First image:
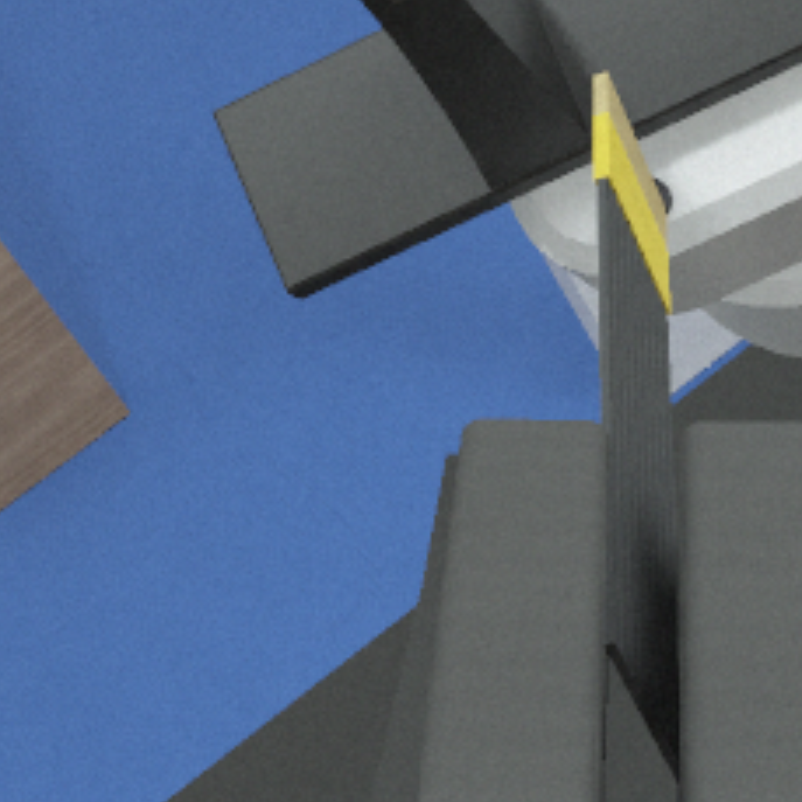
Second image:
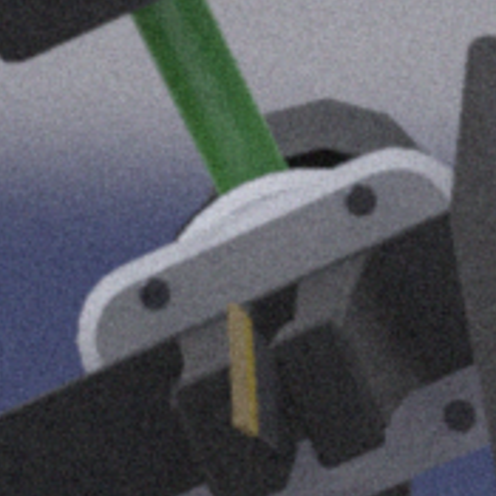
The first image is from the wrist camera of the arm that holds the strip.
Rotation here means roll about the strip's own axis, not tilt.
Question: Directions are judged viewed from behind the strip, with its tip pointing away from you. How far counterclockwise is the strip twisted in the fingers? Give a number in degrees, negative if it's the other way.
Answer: +20
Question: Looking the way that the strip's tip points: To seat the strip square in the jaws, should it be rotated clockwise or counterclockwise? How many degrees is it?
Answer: 20 deg clockwise
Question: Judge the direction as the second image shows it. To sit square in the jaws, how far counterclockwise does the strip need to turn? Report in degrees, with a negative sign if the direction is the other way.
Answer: +20
